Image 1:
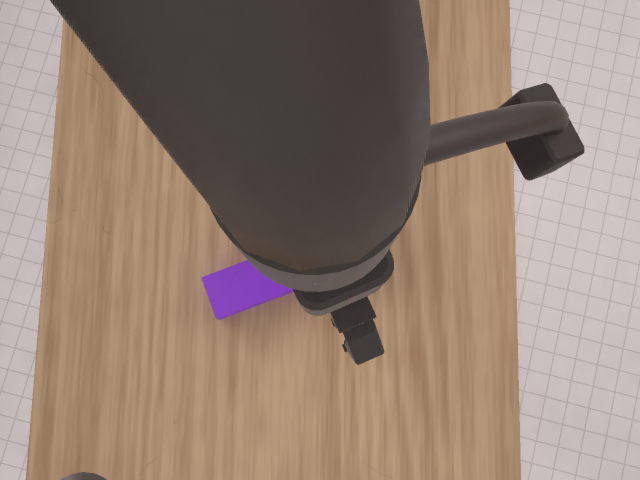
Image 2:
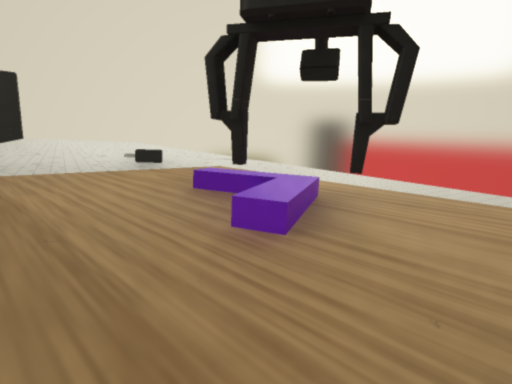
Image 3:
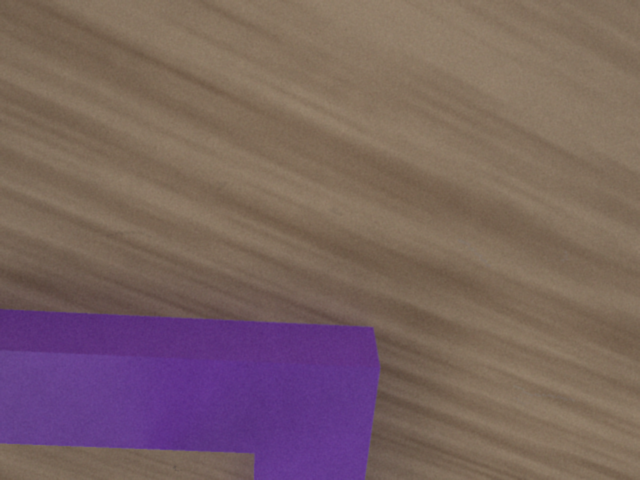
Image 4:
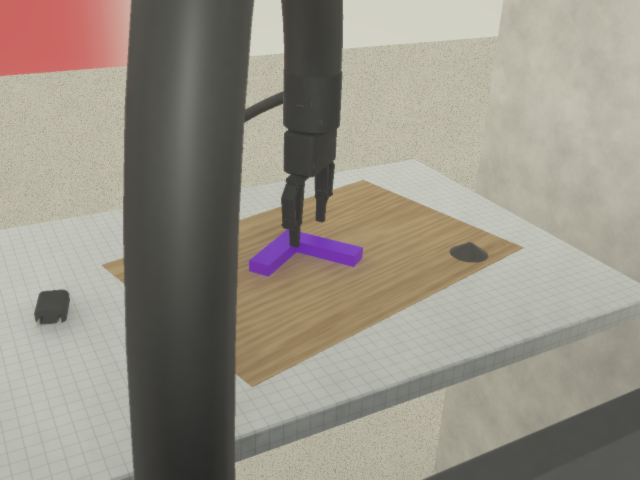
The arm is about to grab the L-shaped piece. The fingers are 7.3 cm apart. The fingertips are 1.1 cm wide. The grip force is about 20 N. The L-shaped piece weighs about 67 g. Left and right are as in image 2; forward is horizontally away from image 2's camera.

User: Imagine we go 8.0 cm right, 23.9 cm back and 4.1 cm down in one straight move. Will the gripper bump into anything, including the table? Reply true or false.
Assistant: true
